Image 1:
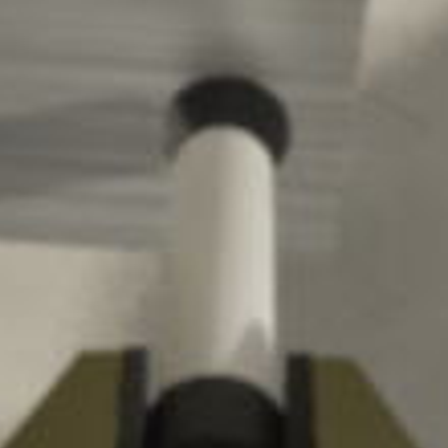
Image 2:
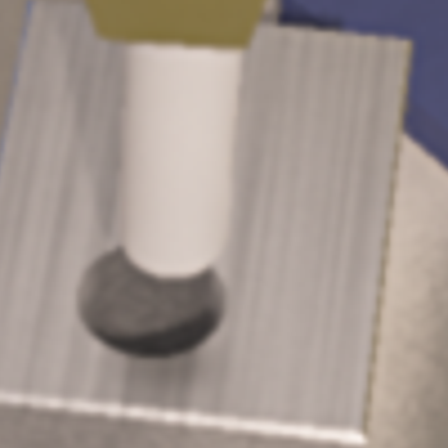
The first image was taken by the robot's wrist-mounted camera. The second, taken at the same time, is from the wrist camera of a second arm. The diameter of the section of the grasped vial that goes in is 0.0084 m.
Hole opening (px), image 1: [225, 133]
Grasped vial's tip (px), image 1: [222, 165]
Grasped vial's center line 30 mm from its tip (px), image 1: [216, 392]
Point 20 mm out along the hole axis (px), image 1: [220, 267]
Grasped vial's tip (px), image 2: [172, 238]
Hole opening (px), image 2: [151, 299]
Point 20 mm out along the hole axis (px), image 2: [159, 123]
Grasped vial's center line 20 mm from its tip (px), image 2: [182, 55]
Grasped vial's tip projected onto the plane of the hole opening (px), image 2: [169, 300]
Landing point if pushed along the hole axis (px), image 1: [224, 119]

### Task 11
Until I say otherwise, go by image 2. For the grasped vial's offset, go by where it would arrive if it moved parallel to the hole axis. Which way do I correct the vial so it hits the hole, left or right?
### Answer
left

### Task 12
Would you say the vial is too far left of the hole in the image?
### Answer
No

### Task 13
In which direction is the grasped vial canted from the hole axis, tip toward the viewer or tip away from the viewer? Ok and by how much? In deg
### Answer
0°

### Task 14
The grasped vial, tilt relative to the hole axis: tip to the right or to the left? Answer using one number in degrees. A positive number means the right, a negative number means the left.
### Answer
0
